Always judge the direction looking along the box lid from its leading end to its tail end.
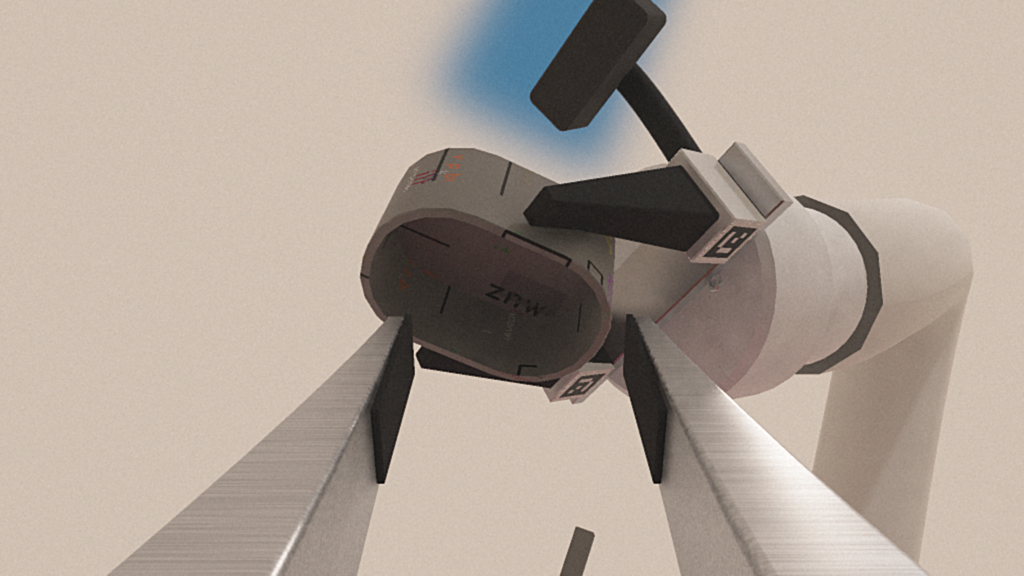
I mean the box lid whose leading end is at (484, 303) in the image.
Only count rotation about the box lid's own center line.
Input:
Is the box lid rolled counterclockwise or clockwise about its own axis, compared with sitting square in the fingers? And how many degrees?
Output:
8° counterclockwise
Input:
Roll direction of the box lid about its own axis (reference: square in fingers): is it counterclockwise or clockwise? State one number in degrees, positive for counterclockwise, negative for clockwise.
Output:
8
